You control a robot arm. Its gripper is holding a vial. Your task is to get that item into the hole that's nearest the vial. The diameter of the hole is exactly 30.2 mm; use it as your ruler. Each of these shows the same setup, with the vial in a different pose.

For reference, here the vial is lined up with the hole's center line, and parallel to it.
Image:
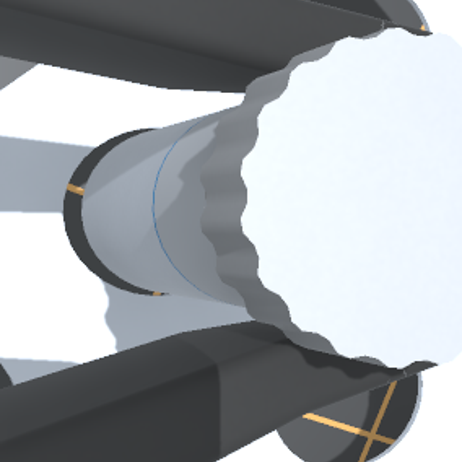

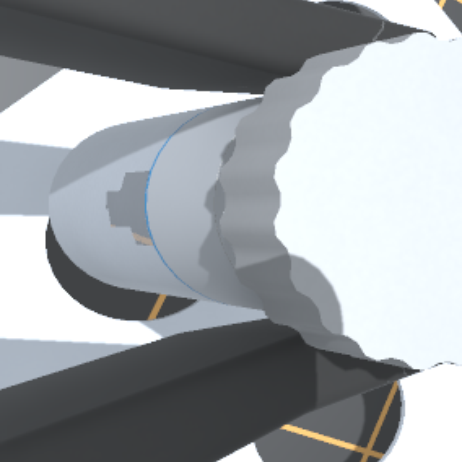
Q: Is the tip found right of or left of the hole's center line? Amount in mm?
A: Left, 3 mm
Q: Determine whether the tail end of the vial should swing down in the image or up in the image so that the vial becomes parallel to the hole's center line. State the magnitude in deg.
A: 0°
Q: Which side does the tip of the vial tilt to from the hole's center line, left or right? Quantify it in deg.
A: Left, 7°
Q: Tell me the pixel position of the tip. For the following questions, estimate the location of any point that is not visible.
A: (145, 205)
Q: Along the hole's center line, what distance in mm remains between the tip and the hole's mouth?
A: Hard to tell from nearly end-on: probably 14 to 39 mm. A side view would help.

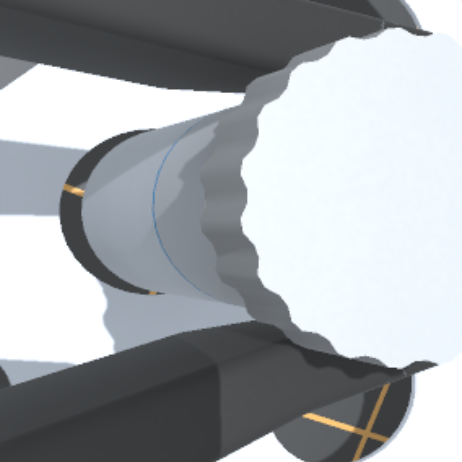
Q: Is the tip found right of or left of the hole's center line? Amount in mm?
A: 0 mm
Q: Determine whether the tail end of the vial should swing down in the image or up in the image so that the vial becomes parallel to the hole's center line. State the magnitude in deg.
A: 0°
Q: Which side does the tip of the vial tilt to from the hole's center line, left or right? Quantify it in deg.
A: 0°
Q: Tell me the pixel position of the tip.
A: (176, 210)
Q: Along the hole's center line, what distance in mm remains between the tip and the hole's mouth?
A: Hard to tell from nearly end-on: probably 8 to 32 mm. A side view would help.

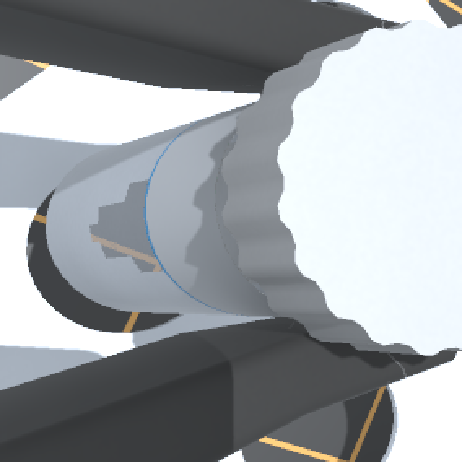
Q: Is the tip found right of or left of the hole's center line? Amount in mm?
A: 0 mm
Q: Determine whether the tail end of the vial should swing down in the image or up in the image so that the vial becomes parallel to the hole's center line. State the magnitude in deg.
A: Down, 2°
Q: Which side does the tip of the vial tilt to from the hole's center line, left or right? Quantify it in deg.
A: Left, 5°
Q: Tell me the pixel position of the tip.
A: (142, 227)
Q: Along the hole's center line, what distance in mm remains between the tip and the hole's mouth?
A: Hard to tell from nearly end-on: probably 7 to 30 mm. A side view would help.

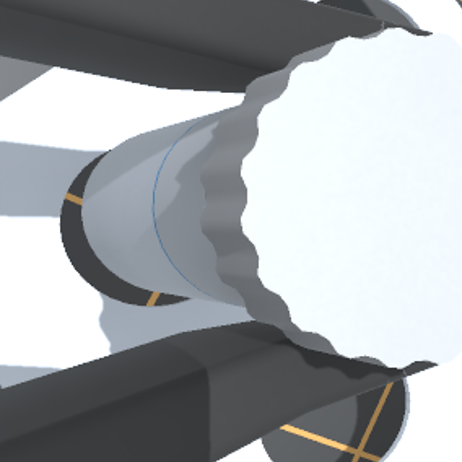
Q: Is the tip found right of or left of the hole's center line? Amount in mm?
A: 0 mm
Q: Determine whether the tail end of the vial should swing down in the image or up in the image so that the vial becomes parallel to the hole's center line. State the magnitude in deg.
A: 0°
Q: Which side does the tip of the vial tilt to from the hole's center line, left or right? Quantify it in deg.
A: 0°
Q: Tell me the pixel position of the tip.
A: (176, 210)
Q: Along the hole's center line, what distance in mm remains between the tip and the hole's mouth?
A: Hard to tell from nearly end-on: probably 8 to 32 mm. A side view would help.

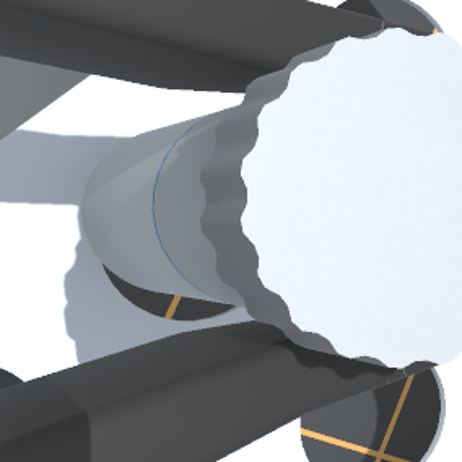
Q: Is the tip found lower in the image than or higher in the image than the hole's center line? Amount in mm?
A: Higher, 4 mm
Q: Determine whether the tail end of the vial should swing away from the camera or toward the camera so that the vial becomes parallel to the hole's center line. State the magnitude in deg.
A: Away, 4°
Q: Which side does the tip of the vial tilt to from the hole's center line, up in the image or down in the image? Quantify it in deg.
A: 0°
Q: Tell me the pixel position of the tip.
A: (176, 210)
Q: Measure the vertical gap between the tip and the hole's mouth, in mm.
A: 4 mm

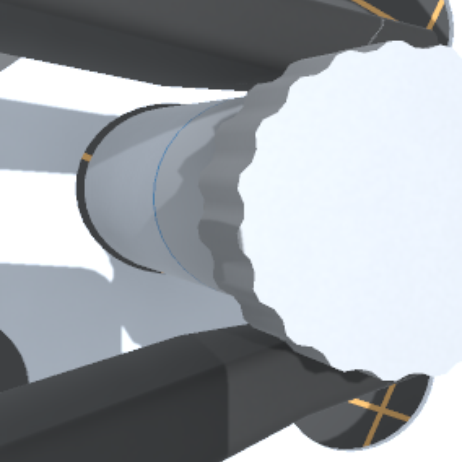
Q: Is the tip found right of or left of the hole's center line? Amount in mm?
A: Left, 1 mm
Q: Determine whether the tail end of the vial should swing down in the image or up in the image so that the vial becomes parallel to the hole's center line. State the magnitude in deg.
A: 0°
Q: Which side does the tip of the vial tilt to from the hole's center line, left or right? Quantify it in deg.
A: 0°
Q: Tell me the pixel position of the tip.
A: (178, 189)
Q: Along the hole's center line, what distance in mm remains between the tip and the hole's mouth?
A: Hard to tell from nearly end-on: probably 0 to 23 mm. A side view would help.

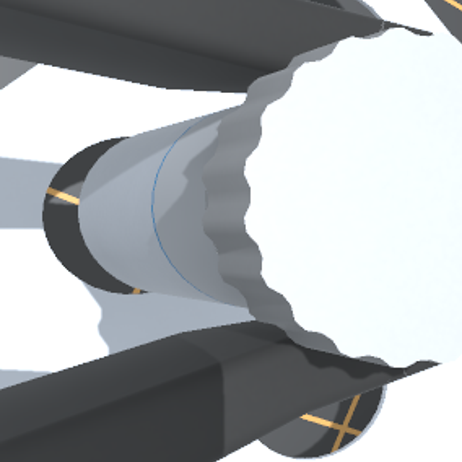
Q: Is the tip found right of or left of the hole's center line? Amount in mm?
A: 0 mm
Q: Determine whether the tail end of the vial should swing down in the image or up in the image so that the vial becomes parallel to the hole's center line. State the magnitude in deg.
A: 0°
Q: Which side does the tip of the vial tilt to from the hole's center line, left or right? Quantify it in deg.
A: 0°
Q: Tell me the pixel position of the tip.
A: (173, 211)
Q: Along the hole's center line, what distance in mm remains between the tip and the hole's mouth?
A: Hard to tell from nearly end-on: probably 22 to 47 mm. A side view would help.
